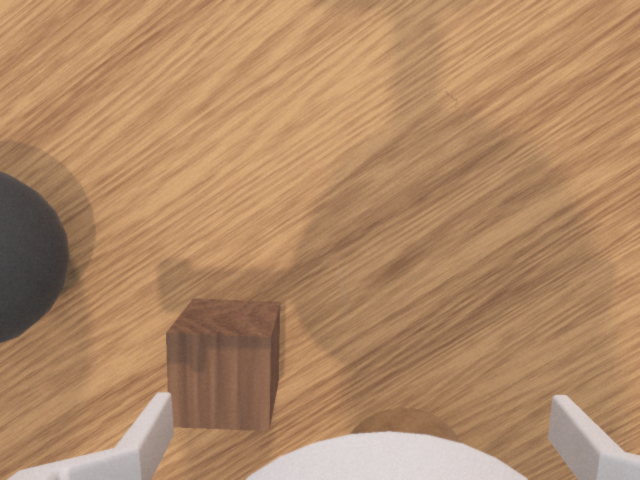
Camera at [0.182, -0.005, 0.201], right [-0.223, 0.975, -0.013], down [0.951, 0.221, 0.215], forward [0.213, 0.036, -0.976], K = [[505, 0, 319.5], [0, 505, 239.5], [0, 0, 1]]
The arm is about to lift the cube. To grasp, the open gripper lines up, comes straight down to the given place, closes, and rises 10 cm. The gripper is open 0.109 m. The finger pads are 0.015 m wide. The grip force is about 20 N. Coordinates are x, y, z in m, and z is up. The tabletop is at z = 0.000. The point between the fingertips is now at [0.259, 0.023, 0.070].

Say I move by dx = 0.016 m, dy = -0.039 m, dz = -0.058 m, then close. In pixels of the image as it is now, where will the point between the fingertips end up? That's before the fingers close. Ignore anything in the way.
[246, 352]

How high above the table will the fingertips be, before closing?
0.012 m

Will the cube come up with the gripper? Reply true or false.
true

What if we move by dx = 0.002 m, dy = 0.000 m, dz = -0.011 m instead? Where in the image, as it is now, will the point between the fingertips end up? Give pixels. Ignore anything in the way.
[356, 400]

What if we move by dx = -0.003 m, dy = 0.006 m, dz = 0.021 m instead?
[391, 455]

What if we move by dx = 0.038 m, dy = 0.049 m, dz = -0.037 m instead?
[455, 477]
